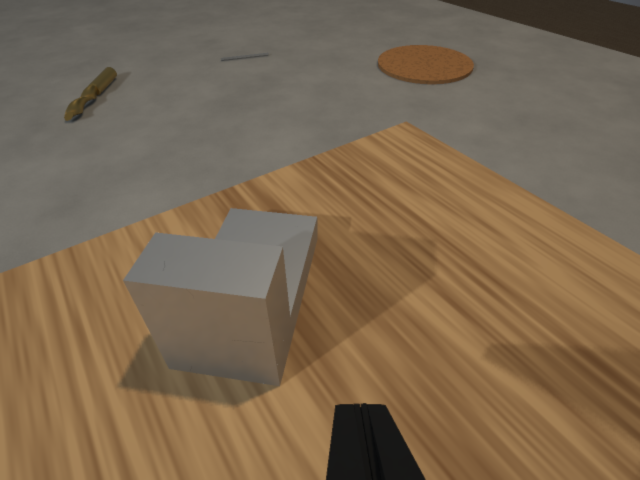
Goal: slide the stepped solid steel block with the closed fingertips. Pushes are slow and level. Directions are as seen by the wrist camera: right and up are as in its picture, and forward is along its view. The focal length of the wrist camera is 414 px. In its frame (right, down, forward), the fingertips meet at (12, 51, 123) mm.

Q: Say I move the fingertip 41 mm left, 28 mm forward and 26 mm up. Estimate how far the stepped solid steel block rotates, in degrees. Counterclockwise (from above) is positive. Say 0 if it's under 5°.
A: 0

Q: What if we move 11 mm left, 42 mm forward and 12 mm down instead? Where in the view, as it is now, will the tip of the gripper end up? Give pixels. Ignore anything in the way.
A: (322, 396)
